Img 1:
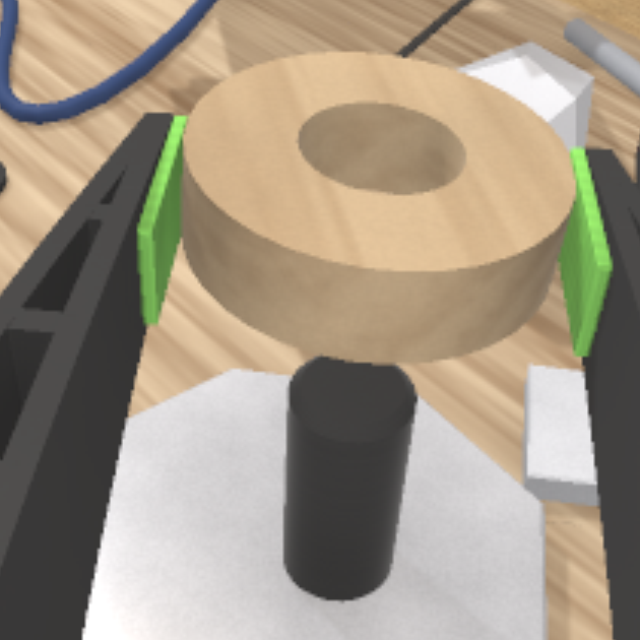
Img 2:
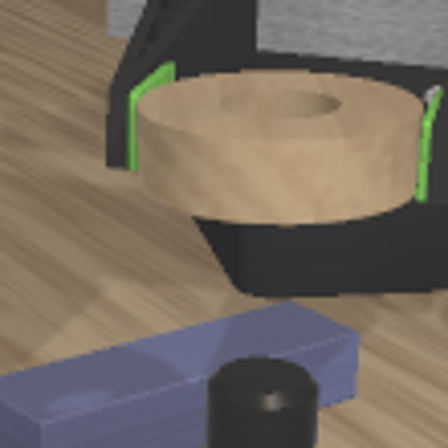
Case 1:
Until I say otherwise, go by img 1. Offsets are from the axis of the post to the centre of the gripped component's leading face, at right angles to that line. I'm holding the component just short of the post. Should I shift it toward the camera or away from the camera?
I should shift it away from the camera.
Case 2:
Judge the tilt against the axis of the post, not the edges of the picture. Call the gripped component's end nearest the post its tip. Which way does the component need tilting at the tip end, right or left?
Right
